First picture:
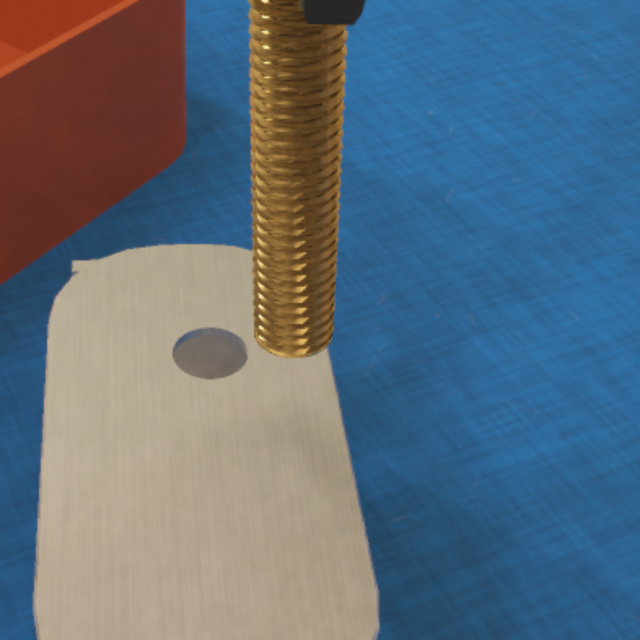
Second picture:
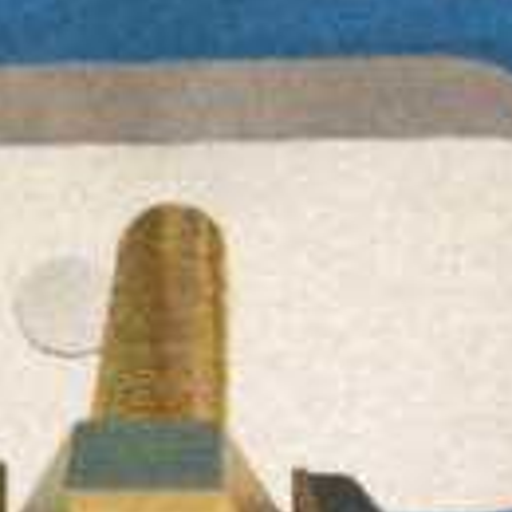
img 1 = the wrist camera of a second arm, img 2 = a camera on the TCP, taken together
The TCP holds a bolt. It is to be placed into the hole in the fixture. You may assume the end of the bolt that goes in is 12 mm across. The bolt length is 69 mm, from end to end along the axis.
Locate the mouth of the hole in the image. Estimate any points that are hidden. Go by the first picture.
x=210, y=352
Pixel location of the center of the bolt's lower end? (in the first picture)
x=293, y=334
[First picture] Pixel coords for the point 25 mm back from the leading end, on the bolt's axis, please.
x=295, y=191
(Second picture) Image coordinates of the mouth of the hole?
x=69, y=308
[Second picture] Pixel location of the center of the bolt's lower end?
x=173, y=252
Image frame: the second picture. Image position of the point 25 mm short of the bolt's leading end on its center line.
x=165, y=352
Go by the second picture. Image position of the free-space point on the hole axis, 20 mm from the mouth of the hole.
x=57, y=376
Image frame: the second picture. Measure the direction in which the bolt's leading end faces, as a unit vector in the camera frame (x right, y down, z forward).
[0.05, -0.29, 0.96]
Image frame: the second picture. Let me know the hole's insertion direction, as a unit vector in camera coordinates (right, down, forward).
[0.03, -0.25, 0.97]
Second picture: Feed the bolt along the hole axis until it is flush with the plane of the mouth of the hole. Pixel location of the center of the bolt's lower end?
x=173, y=211
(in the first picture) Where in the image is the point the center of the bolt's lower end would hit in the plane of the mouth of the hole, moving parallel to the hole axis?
x=288, y=402
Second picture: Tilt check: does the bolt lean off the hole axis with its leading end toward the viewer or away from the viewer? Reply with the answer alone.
Toward
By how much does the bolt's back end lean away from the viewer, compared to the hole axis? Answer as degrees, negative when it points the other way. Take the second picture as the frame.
2.6
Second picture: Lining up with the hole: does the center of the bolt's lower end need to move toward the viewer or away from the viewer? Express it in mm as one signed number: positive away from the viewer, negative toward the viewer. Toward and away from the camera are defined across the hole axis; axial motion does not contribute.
12.8
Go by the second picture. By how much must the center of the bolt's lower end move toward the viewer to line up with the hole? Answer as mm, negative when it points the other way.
-12.8
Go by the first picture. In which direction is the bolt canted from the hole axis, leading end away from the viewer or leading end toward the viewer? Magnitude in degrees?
1.0° toward
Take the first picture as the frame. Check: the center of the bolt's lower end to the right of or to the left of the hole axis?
Right
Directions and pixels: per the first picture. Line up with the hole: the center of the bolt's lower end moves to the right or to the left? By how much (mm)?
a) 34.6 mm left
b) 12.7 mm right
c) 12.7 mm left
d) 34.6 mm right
c
